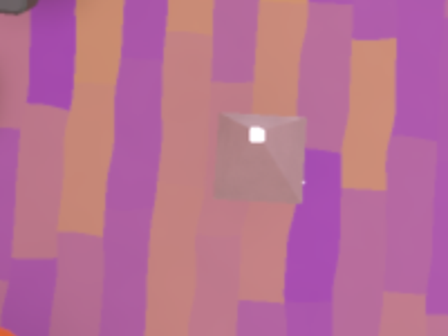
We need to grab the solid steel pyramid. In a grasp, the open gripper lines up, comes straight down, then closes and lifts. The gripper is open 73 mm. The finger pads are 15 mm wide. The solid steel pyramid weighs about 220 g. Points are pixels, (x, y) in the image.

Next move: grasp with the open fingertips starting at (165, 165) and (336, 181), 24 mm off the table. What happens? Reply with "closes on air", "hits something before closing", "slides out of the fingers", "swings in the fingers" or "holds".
holds
